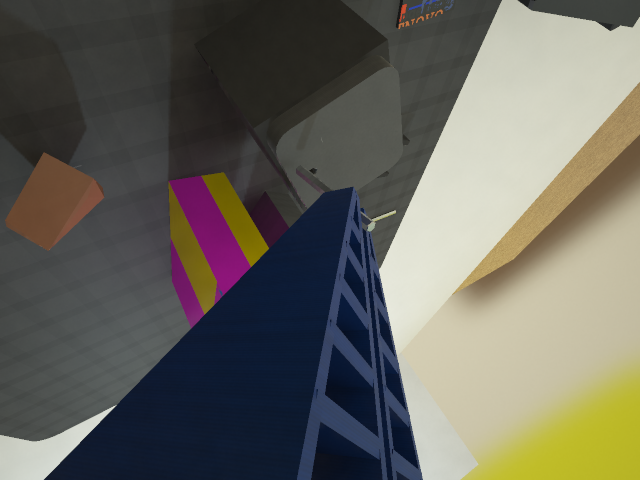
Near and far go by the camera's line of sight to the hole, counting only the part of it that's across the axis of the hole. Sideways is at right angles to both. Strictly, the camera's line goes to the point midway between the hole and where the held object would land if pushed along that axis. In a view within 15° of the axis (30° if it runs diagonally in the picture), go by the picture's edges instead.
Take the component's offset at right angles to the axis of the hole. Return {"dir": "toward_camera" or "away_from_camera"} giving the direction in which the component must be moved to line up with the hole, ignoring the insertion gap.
{"dir": "away_from_camera"}
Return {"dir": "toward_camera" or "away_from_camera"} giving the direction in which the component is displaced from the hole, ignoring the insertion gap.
{"dir": "toward_camera"}
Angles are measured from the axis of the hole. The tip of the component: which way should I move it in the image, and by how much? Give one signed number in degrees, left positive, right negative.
-11°
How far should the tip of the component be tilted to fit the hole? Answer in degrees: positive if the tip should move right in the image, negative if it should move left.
+11°
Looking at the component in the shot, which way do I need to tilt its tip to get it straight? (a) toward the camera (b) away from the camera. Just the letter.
a
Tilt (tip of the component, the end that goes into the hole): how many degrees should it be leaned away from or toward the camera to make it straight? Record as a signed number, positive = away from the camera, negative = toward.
-9°
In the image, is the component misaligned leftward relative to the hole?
Yes
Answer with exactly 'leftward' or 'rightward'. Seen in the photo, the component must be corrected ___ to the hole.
rightward
